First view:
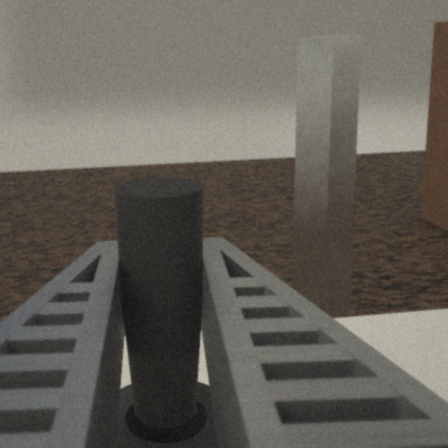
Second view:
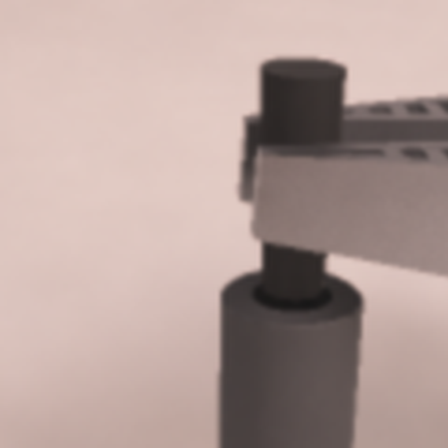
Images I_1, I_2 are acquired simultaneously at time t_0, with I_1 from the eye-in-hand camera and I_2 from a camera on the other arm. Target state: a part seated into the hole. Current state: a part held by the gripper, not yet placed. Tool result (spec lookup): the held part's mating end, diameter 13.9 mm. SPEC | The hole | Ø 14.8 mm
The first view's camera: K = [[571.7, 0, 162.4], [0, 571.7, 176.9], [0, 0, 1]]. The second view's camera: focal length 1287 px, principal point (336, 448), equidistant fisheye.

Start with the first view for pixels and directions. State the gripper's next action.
It's lined up and straight, so push it straight in.
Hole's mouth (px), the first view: (165, 416)
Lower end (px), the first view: (165, 408)
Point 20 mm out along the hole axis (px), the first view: (162, 313)
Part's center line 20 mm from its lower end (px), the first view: (162, 305)
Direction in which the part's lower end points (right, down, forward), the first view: [0.03, 0.98, 0.21]
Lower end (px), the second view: (292, 287)
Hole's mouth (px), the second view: (292, 294)
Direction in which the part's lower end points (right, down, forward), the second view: [-0.06, 0.86, 0.51]
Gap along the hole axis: 2 mm
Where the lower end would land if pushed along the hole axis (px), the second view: (292, 294)
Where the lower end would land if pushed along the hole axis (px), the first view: (165, 416)
